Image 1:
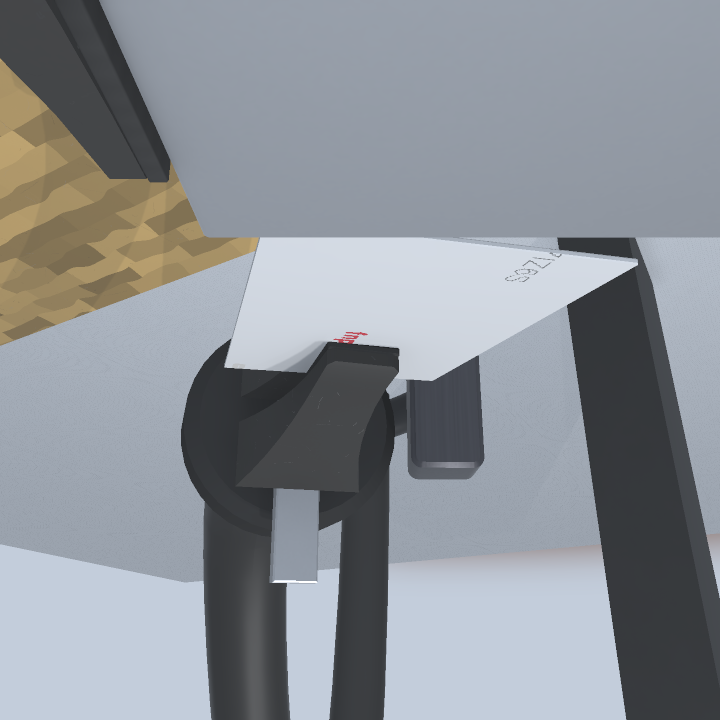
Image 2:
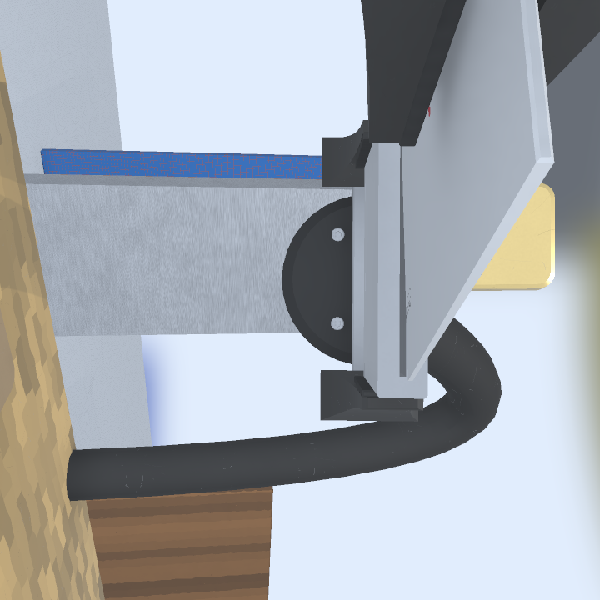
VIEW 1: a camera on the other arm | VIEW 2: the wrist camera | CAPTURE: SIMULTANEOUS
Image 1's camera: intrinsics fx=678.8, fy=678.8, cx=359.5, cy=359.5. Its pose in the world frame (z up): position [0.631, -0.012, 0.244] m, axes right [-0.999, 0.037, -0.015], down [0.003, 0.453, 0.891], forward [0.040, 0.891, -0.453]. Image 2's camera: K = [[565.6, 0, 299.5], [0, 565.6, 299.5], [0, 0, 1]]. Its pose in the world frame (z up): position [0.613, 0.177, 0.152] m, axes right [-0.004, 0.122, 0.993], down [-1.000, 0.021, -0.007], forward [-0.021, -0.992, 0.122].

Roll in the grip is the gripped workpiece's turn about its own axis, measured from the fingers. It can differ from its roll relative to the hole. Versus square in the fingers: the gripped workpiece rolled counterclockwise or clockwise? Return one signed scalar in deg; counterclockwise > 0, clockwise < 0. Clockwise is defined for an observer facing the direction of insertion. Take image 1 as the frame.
-1

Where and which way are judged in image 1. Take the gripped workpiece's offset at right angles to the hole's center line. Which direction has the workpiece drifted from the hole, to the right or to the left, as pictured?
It has drifted to the left.

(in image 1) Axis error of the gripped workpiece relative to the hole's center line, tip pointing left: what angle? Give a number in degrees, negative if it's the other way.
-15

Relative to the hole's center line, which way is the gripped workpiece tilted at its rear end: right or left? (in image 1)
Left

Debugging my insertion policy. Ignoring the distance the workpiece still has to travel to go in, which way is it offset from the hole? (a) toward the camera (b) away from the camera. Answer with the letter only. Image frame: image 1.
b
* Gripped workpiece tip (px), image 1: [465, 240]
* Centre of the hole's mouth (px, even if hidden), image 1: [488, 192]
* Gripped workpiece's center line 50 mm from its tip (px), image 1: [368, 336]
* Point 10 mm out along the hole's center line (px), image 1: [474, 234]
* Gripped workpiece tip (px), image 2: [406, 251]
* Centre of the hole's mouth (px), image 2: [403, 259]
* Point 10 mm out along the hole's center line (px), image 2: [410, 255]
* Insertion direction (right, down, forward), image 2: [0.03, 0.02, 1.00]
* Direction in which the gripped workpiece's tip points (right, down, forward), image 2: [0.11, 0.27, 0.96]
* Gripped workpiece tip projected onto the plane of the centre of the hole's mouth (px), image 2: [396, 257]
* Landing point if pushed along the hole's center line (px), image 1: [483, 181]
